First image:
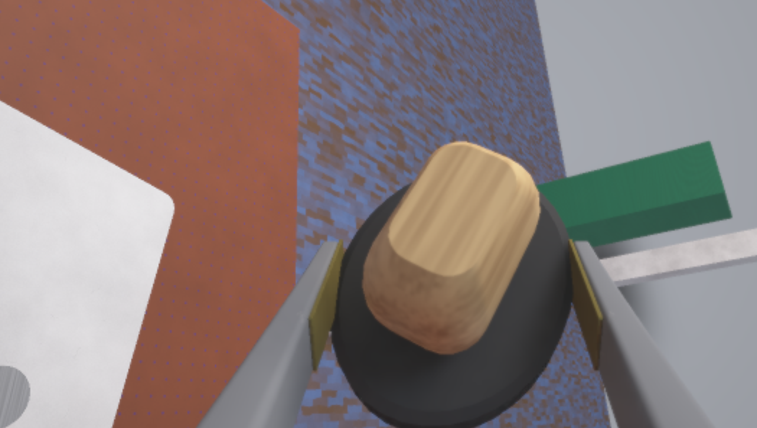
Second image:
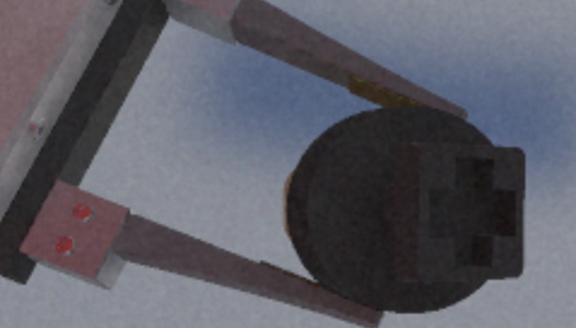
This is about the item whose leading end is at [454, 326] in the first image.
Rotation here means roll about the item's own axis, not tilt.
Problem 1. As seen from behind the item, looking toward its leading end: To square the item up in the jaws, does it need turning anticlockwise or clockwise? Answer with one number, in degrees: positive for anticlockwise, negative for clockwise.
27
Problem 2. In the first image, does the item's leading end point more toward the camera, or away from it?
Away
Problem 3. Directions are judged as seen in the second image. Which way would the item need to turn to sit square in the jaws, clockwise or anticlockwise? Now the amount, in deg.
27 degrees clockwise
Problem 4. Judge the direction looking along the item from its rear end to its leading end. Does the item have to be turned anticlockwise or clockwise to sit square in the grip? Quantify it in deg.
27 degrees anticlockwise
